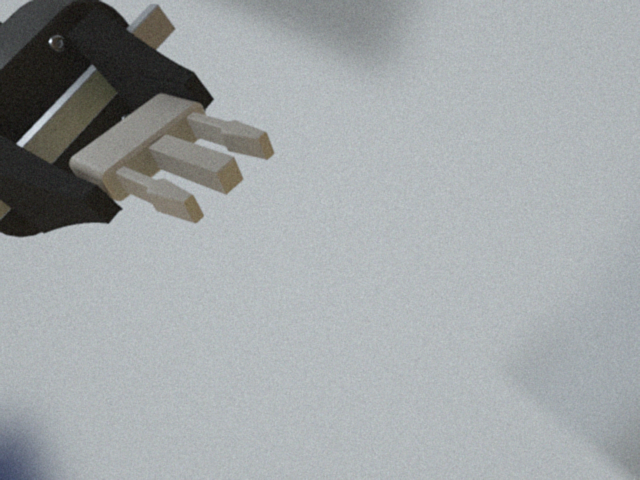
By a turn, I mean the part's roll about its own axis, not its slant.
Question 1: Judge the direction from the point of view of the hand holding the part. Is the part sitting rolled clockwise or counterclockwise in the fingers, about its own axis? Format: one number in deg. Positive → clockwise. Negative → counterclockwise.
-12

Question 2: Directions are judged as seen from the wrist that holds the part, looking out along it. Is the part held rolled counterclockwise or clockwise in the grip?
Counterclockwise

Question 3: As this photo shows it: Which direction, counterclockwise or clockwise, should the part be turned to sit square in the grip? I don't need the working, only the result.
Counterclockwise

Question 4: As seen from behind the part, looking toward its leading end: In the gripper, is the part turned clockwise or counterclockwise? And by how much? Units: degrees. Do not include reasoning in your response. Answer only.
Counterclockwise, 12°
